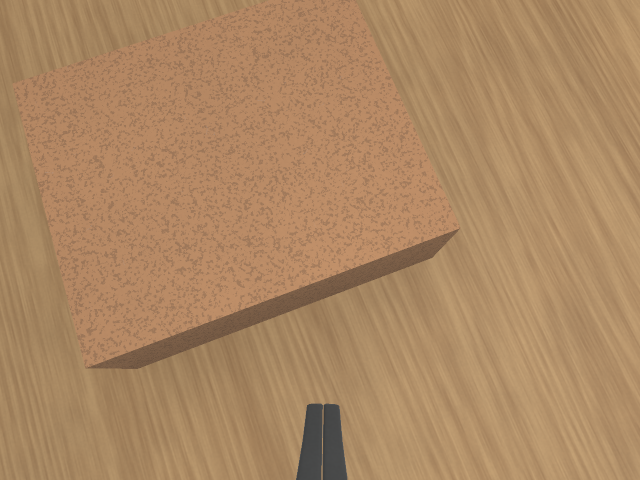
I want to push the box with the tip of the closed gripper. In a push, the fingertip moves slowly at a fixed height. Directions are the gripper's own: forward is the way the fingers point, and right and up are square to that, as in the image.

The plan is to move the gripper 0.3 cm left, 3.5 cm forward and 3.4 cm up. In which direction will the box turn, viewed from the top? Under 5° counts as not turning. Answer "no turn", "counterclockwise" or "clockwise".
counterclockwise

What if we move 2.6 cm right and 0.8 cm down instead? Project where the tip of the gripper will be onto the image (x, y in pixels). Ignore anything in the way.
(421, 436)
